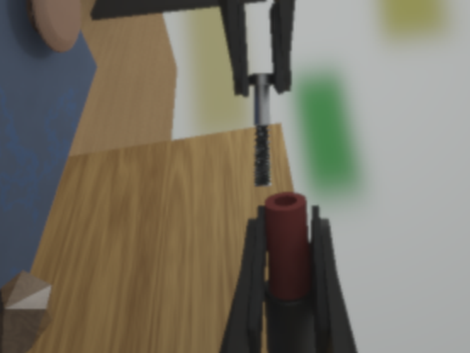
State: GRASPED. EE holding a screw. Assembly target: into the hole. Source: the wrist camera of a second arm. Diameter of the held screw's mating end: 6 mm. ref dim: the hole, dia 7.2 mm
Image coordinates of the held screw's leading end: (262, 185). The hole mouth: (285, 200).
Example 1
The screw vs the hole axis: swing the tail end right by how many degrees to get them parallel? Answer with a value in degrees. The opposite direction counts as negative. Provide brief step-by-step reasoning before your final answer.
Leading end at (262, 185)
30 mm back along its center line: (261, 91)
If it were straight, that would be at (257, 91)
The difference has a component of 3.7 px right
At about 2.92 px/mm, that's 3.7 / 2.92 = 1.3 mm
Its tail end leans asin(1.3 / 30) = 2° that way, so its leading end points left
Answer: -2

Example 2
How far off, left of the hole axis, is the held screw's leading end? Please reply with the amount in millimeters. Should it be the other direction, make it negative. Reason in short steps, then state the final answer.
Leading end at (262, 185), hole at (285, 200)
Gap along the axis ≈ 1.5 mm
Pushed straight in, it lands at (262, 190)
Its miss has a component of 22.1 px left
Scale that way ≈ 3.2 px/mm
Offset = 22.1 / 3.2 = 6.9 mm
Answer: 6.9

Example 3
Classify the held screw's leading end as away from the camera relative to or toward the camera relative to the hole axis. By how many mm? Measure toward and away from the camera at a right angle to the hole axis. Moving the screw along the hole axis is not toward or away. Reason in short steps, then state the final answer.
Leading end at (262, 185), hole at (285, 200)
Gap along the axis ≈ 1.5 mm
Pushed straight in, it lands at (262, 190)
Its miss has a component of 12.6 px away from the camera
Scale that way ≈ 1.34 px/mm
Offset = 12.6 / 1.34 = 9.4 mm
Answer: Away, 9.4 mm

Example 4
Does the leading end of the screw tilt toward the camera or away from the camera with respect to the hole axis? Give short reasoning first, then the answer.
If it were straight, the screw would be seen about 70° from end-on
It's seen about 81° from end-on
Its tail end leans 81 - 70 = 11° away from the camera, so its leading end points toward the camera
Answer: Toward
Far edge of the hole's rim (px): (284, 195)
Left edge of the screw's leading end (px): (253, 185)
